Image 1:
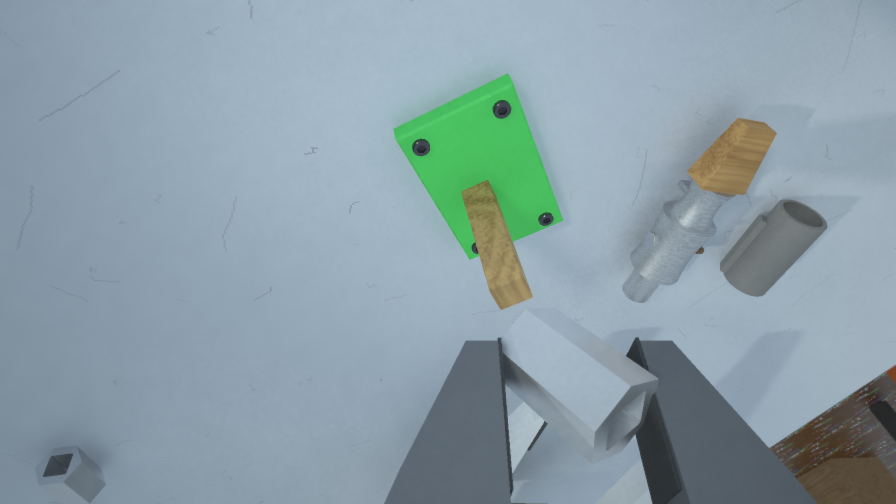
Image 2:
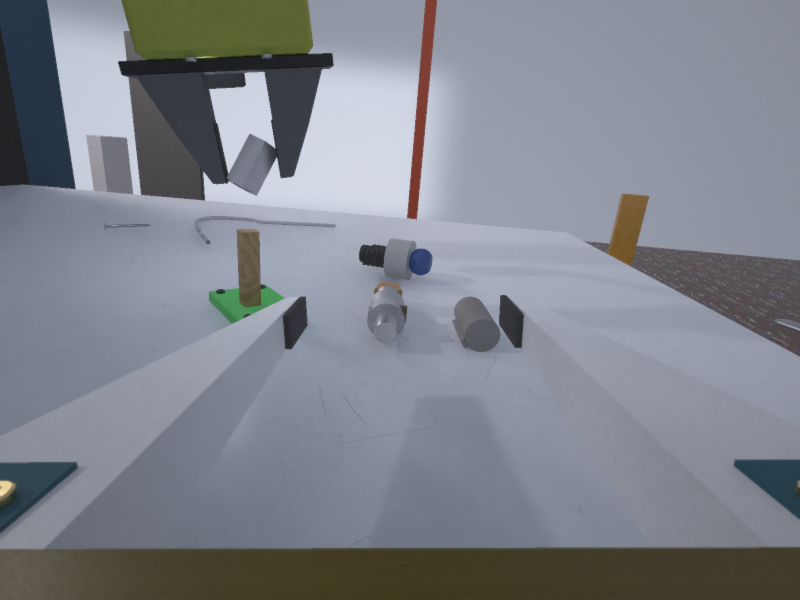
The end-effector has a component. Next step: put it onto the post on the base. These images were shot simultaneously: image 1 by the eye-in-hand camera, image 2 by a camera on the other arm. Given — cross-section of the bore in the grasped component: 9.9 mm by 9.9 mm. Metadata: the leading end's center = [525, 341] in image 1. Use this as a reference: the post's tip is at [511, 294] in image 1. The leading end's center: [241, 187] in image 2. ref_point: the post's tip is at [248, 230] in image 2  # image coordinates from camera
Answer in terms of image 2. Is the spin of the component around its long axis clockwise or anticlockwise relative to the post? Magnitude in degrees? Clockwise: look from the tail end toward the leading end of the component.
Clockwise, 21°

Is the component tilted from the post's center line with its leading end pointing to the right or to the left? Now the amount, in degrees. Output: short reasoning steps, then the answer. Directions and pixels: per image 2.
Leading end at [241, 187]
20 mm back along its center line: [258, 155]
If it were straight, that would be at [240, 148]
The difference has a component of 18.2 px to the right
At about 1.98 px/mm, that's 18.2 / 1.98 = 9.2 mm
Its tail end leans asin(9.2 / 20) = 27° that way, so its leading end points to the left
Final answer: Left, 27°

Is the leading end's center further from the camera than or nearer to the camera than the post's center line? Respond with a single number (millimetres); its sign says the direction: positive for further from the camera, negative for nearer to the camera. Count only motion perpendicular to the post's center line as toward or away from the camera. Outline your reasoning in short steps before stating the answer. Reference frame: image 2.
Image 2: leading end at [241, 187], post at [248, 230]
Image 1: leading end at [525, 341], post at [511, 294]
Let g be the gap along the axis, d the offset away from image 2's camera, and s the offset to the right in image 2
s ≈ -2.4 mm
In image 2 it looks 23.0 mm out along the axis: 0.98 g + 0.18 d = 23.0
In image 1 it looks 10.7 mm out along the axis: 0.79 g - 0.6 d + 0.13 s = 10.7
Solving: g = 21.6 mm, d = 10.1 mm
Final answer: 10.1

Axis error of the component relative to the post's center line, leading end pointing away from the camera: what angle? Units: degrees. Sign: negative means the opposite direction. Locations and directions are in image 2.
-10
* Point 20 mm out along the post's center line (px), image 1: [532, 358]
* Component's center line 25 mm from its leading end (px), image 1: [618, 415]
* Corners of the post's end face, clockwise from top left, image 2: [236, 229], [253, 228], [259, 231], [242, 232]
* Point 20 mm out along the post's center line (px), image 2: [246, 192]
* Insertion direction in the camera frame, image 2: [-0.08, 0.94, 0.32]
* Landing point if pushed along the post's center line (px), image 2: [243, 227]
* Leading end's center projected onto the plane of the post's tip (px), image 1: [502, 270]
